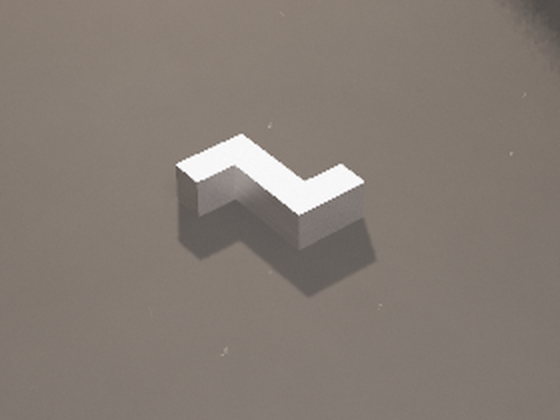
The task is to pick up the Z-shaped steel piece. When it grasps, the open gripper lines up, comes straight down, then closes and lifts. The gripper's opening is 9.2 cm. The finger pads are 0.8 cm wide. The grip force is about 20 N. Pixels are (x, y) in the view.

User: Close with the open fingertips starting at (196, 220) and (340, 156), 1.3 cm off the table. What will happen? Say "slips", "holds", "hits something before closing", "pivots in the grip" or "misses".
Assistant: holds
